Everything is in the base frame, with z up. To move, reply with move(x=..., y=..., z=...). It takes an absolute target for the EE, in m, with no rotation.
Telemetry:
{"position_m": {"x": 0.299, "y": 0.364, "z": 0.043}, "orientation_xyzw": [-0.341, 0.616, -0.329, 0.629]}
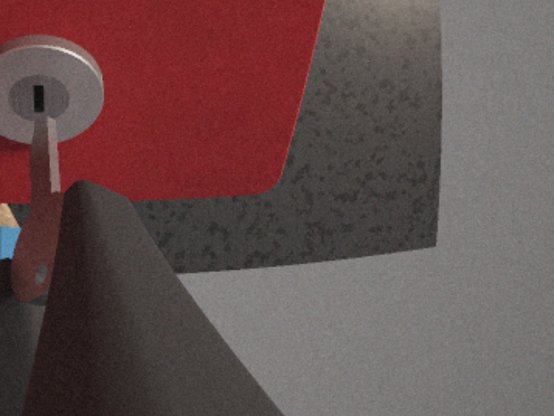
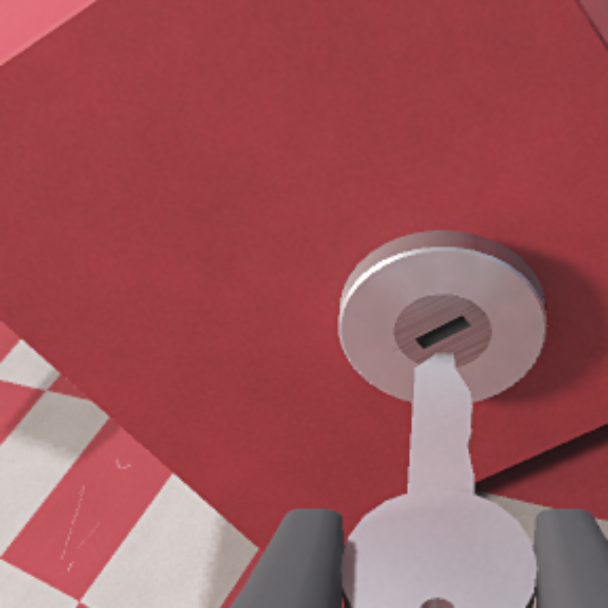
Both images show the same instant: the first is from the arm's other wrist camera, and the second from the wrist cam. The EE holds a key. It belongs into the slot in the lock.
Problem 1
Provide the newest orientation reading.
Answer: [-0.341, 0.616, -0.329, 0.629]
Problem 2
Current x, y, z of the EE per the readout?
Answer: {"x": 0.299, "y": 0.364, "z": 0.043}
